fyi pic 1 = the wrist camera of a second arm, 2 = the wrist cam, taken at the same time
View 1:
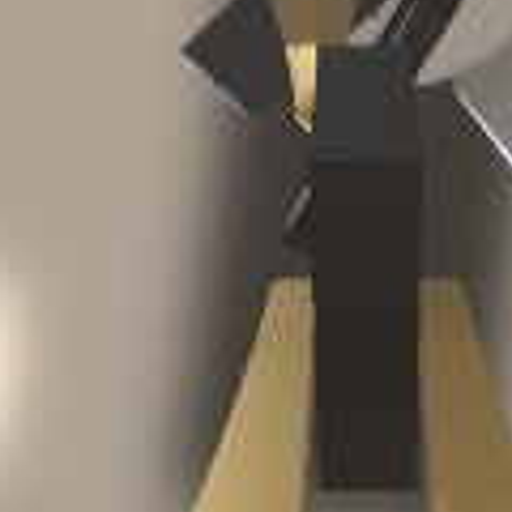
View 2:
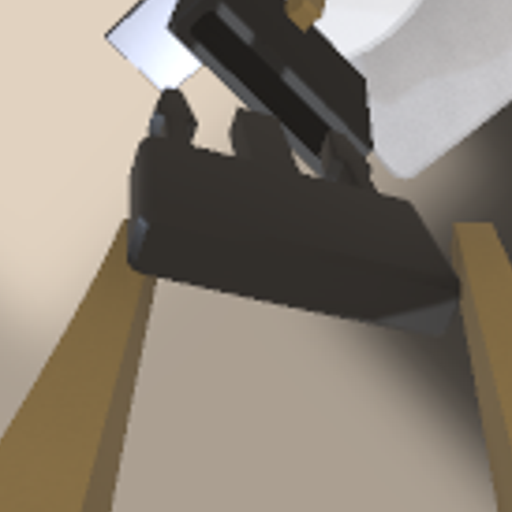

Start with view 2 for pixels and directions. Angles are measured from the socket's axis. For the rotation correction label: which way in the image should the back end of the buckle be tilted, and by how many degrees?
Left, 8°
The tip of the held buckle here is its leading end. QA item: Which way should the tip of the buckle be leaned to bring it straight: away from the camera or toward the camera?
The tip should be leaned 8° toward the camera.
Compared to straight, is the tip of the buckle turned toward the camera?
No
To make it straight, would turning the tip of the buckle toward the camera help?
Yes
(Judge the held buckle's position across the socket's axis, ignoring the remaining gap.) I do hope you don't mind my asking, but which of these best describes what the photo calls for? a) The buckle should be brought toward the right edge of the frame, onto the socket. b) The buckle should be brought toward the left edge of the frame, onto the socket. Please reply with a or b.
a
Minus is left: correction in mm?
2 mm
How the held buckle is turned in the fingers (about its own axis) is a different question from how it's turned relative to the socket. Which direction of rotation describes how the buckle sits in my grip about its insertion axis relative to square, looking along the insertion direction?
Clockwise
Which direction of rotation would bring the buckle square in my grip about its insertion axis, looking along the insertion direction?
Counterclockwise
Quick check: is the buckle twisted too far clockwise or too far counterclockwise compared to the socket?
counterclockwise
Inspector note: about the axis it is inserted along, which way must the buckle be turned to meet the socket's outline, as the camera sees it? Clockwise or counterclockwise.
clockwise
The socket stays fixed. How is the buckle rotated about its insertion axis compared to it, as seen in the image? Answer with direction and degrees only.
counterclockwise 29 degrees
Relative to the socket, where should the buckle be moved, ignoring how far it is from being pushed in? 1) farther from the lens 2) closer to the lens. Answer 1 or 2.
2
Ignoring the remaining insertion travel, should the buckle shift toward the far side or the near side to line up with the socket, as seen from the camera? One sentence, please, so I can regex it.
It should shift toward the near side.
